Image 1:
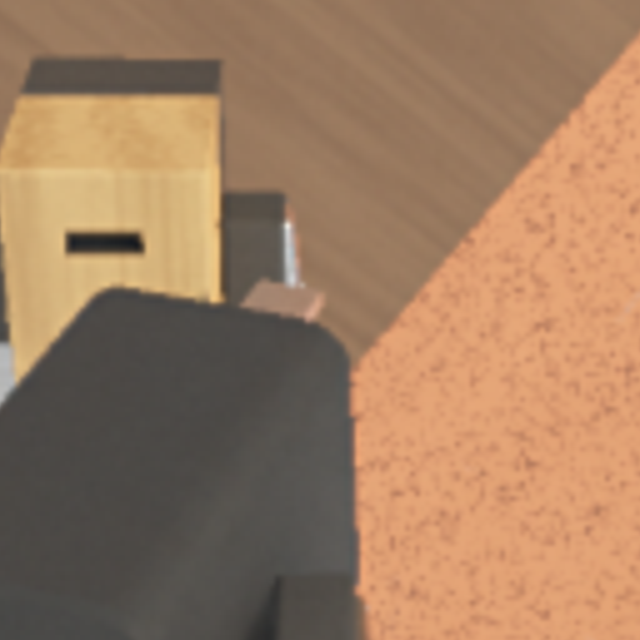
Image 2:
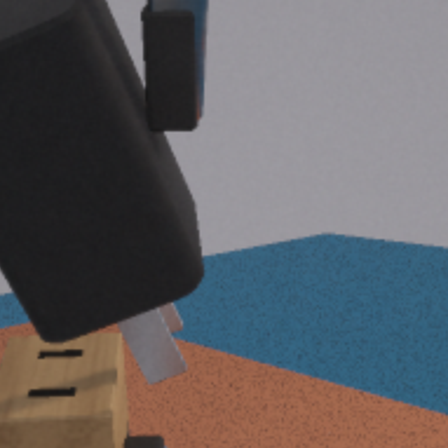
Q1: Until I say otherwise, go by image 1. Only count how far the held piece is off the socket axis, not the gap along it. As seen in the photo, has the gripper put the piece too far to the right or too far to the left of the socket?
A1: It has put it too far to the right.

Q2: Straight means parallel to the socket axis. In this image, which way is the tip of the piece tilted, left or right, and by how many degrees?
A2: Right, 19 degrees

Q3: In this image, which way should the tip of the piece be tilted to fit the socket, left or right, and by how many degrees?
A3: Left, 19 degrees

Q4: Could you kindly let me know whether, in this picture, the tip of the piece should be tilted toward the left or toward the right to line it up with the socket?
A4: The tip should be tilted toward the left.

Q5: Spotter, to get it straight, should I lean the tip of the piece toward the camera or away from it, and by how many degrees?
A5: Away from the camera, 8°
